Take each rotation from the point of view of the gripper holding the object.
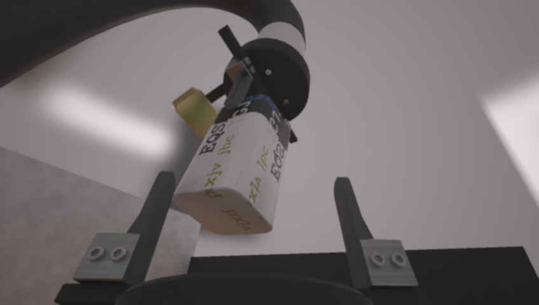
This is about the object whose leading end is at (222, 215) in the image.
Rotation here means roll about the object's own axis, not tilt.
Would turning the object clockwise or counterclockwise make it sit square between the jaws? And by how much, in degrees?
clockwise, 2.7°
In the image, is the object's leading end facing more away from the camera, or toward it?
toward
